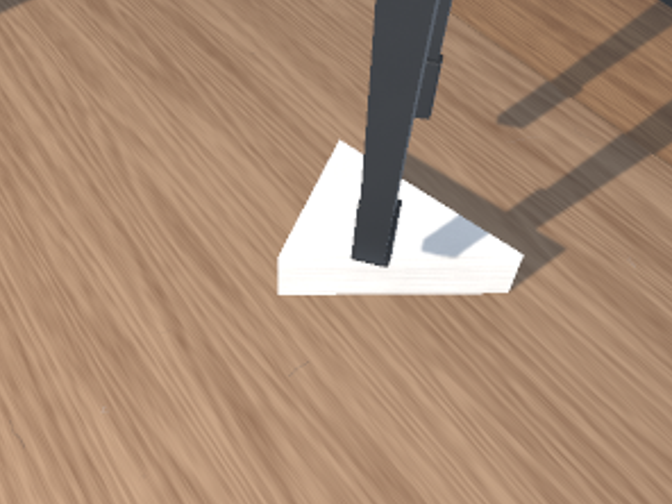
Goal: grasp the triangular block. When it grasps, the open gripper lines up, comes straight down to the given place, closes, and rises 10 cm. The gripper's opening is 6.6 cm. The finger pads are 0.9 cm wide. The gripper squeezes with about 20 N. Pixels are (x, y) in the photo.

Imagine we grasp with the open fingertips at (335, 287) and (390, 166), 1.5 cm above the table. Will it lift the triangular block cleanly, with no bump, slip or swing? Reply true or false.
true
